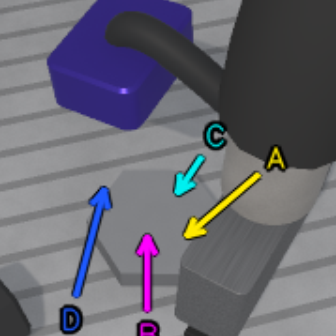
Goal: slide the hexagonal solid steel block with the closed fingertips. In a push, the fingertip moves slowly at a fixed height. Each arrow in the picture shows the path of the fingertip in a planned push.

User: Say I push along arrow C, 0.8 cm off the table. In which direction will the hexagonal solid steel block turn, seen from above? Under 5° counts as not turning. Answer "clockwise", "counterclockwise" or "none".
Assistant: none
